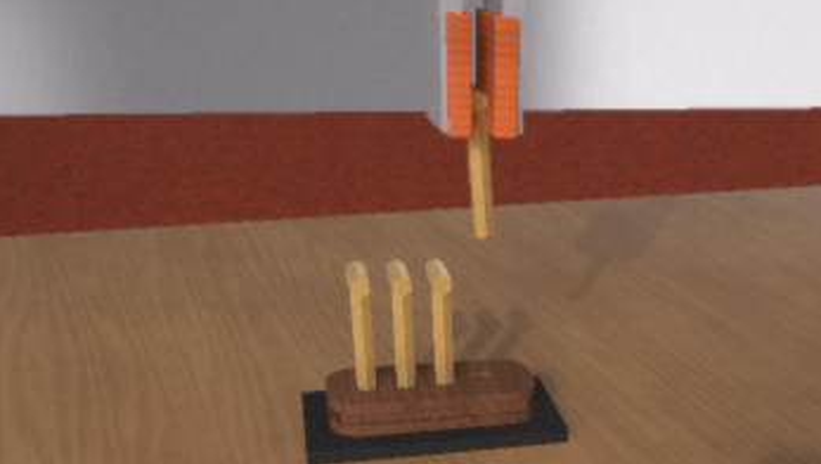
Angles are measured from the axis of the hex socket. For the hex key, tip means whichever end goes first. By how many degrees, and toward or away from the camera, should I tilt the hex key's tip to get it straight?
4.1 degrees, toward the camera.
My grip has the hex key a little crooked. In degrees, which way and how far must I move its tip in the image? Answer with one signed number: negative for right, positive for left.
3.1°
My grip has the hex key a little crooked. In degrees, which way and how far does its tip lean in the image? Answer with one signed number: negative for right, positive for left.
-3.1°
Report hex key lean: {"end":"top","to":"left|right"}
{"end":"top","to":"left"}
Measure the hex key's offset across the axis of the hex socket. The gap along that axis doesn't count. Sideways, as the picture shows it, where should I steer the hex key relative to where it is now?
Further left
